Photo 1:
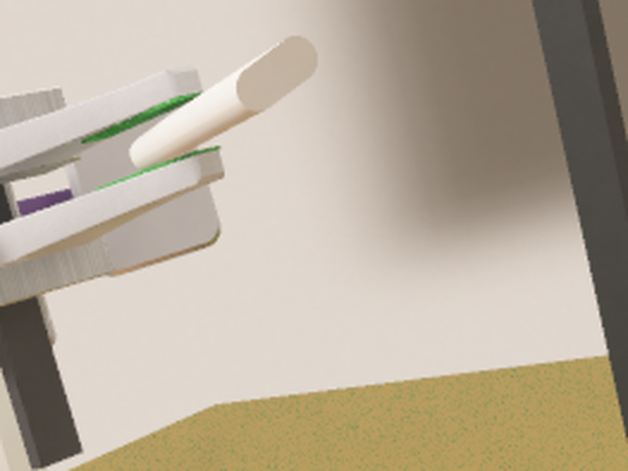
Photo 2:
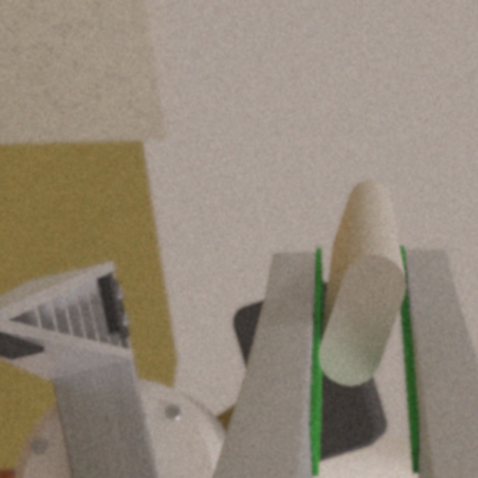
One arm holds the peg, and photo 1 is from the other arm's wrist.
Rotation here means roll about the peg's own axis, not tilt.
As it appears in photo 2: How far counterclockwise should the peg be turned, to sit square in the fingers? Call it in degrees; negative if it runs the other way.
20.1
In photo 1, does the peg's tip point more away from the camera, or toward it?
toward
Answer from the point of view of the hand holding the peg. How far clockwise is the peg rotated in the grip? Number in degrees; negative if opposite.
20.1
